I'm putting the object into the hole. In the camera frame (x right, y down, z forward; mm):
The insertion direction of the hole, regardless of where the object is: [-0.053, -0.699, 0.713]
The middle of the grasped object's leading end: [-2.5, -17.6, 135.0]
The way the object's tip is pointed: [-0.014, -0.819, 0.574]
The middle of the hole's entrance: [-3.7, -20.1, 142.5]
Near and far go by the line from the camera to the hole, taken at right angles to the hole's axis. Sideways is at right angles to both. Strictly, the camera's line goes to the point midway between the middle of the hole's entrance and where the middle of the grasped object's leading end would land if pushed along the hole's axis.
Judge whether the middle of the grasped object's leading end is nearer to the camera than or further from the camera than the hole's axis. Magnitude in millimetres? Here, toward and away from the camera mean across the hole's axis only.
Nearer, 3.5 mm
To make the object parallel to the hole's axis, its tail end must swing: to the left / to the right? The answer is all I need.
Right
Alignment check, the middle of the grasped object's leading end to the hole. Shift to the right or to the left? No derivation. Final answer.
Left
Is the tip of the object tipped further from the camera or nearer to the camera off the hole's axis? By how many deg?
Nearer, 10.4 degrees
